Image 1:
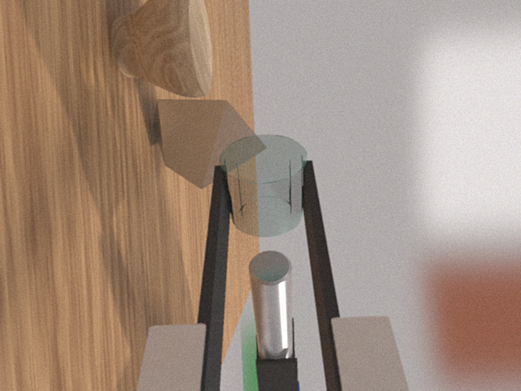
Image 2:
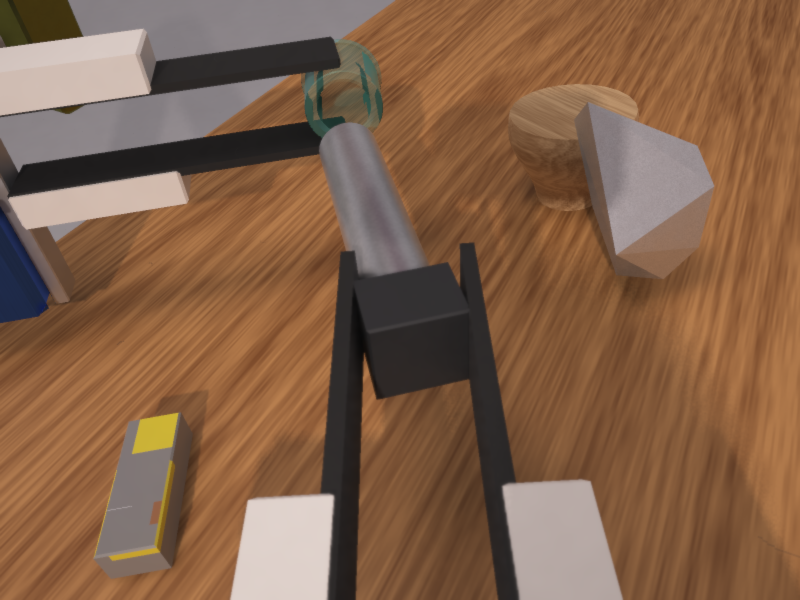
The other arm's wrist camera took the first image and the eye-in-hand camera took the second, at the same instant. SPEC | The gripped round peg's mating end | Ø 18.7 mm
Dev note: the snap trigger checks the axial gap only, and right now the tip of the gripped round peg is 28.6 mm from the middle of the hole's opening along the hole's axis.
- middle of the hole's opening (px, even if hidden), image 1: [266, 213]
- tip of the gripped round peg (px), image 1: [270, 265]
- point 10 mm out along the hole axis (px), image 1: [268, 233]
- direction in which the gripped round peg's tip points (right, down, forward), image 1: [-0.05, -0.73, -0.69]
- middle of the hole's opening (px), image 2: [344, 109]
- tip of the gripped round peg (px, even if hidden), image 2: [347, 148]
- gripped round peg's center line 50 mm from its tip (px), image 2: [379, 237]
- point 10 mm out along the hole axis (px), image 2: [345, 122]
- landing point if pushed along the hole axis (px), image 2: [344, 109]
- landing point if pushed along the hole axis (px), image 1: [266, 213]
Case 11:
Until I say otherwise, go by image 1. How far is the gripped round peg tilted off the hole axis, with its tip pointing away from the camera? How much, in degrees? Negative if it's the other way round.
-7
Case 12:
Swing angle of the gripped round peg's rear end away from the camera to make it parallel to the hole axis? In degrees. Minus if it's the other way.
-7
